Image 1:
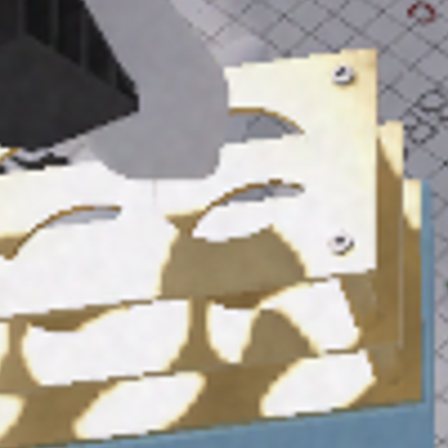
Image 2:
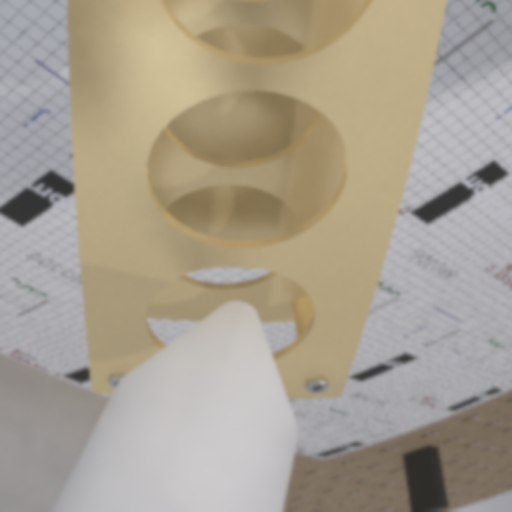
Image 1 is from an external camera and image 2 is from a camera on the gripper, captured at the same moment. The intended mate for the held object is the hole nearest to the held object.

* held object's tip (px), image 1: [202, 163]
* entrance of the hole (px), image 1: [232, 171]
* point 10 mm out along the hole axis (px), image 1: [217, 134]
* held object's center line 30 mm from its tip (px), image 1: [140, 90]
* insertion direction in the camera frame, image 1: [0.19, 0.64, 0.74]
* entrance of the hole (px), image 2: [230, 322]
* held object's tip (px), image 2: [238, 315]
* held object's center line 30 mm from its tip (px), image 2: [187, 466]
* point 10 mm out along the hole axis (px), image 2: [232, 370]
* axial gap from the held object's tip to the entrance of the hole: 2.2 mm
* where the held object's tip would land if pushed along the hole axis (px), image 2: [237, 304]
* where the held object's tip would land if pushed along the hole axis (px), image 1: [205, 171]

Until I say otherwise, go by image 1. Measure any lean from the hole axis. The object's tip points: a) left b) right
b

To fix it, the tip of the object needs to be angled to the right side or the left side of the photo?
It needs to be angled to the left side.

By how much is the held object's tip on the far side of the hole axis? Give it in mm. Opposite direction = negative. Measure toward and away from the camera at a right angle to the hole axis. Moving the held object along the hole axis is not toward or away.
2.3

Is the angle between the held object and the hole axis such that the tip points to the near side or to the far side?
far side

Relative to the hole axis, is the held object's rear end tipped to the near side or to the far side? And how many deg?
near side, 12°

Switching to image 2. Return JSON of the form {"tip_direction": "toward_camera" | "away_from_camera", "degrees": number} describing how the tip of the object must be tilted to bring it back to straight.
{"tip_direction": "toward_camera", "degrees": 6}

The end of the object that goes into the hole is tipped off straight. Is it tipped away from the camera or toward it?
away
